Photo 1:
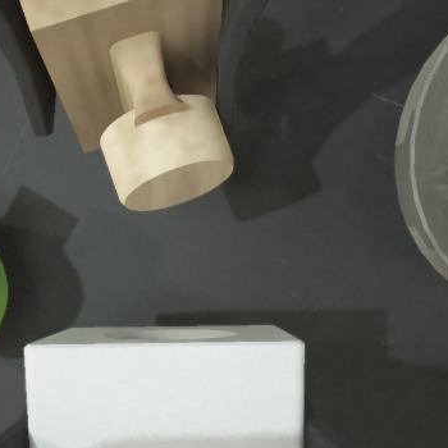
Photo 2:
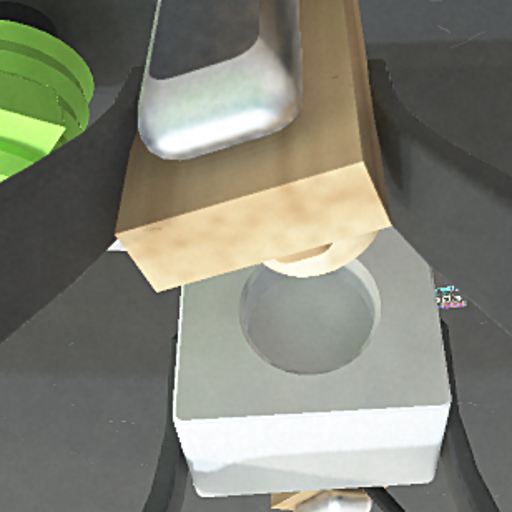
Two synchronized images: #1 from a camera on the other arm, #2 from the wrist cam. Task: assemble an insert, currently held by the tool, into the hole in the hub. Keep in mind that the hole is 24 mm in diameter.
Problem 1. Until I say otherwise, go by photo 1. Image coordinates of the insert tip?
[179, 186]
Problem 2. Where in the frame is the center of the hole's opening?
[170, 334]
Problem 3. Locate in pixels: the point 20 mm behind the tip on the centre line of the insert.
[144, 87]
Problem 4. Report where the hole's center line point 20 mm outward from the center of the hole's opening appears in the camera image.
[168, 229]
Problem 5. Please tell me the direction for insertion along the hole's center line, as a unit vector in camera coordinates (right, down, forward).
[0.01, 0.99, 0.15]
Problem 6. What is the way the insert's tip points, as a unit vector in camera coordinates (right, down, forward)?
[0.33, 0.94, -0.01]
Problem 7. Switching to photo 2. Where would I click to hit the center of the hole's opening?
[309, 305]
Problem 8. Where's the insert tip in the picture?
[320, 220]
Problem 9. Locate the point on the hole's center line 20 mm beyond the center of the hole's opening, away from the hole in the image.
[307, 246]
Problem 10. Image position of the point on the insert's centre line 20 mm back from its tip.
[275, 133]
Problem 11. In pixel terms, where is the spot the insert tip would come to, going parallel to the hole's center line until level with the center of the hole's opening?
[322, 305]
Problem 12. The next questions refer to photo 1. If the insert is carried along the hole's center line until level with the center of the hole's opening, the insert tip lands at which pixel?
[182, 334]
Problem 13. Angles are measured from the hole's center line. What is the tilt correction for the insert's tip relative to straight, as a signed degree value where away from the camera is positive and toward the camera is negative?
+10°
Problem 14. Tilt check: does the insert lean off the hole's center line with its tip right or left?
Right
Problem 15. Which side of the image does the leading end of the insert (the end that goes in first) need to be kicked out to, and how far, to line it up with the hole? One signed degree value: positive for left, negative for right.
18°
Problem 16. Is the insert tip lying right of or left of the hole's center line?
Right
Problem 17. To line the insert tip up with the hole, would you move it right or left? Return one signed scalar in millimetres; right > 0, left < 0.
-2.2
